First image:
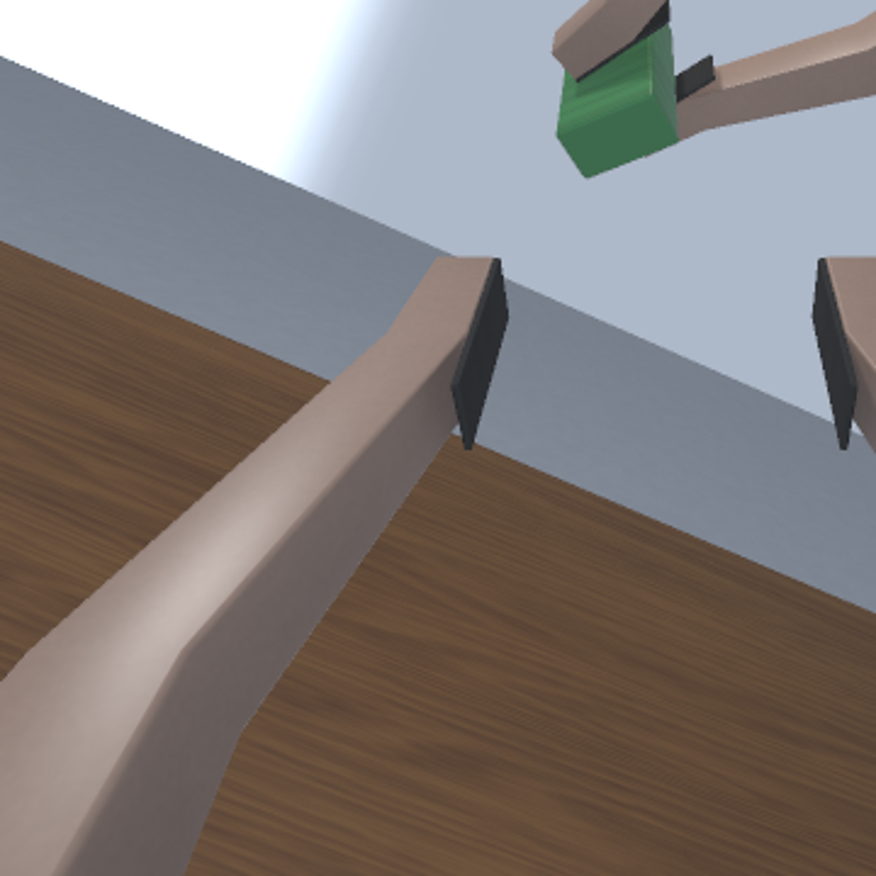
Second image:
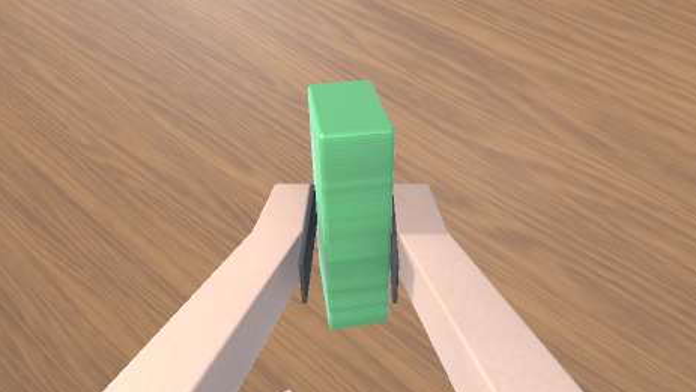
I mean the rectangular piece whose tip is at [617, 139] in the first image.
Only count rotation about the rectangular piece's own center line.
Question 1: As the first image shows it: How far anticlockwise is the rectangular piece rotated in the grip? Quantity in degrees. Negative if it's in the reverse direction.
-10
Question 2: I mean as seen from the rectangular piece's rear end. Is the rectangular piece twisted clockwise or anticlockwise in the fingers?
anticlockwise
